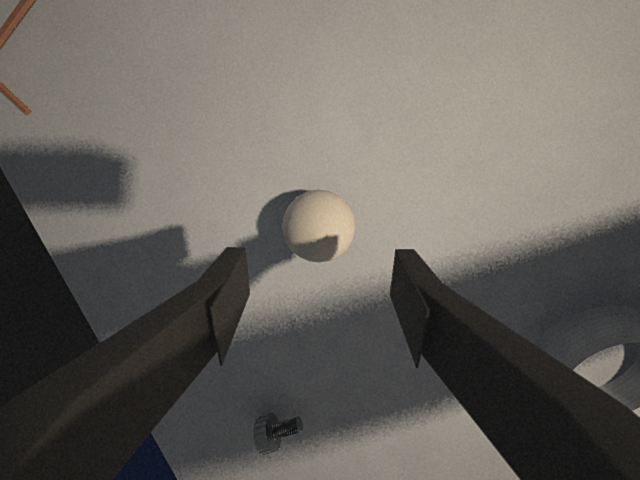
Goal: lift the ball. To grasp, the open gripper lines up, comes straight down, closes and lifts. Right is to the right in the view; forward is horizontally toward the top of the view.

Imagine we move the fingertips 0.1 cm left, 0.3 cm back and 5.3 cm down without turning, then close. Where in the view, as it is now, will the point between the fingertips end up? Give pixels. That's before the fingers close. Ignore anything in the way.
(319, 229)

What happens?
It's held firmly, and lifts cleanly.

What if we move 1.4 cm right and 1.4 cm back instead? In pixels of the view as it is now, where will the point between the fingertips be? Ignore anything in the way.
(353, 300)

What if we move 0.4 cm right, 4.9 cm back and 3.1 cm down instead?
(326, 320)
